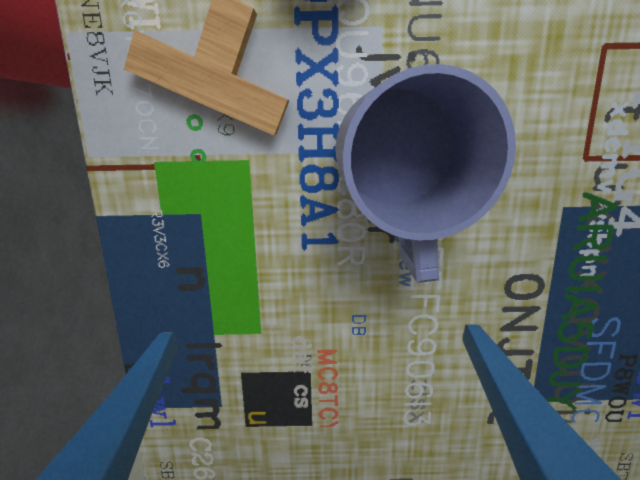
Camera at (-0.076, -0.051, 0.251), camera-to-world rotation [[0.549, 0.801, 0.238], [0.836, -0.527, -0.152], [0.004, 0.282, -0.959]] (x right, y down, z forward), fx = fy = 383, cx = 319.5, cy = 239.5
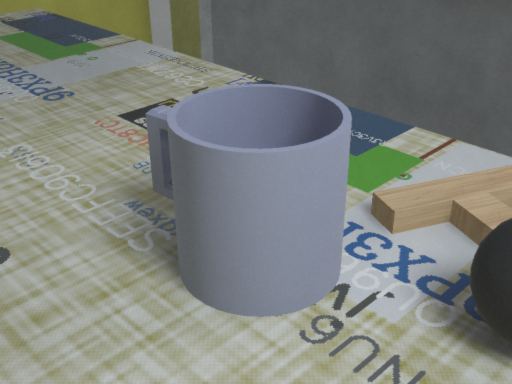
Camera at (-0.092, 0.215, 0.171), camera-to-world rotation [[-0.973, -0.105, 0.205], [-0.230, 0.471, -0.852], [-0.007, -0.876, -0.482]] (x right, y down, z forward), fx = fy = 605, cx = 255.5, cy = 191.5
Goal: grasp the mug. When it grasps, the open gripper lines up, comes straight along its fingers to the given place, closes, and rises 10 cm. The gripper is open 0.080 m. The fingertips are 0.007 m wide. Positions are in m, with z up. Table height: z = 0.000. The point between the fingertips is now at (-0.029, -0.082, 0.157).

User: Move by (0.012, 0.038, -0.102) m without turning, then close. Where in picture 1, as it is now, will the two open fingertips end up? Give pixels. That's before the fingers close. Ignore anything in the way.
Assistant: (315, 217) and (467, 213)

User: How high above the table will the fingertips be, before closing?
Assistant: 0.054 m

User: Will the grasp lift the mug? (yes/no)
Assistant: yes

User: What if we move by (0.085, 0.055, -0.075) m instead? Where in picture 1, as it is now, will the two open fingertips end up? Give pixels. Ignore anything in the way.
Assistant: (425, 331) and (587, 327)

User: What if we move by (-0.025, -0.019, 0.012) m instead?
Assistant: (30, 324) and (363, 315)

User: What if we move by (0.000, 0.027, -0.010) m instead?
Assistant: (261, 274) and (534, 267)

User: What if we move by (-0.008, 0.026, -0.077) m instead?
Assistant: (269, 208) and (444, 204)
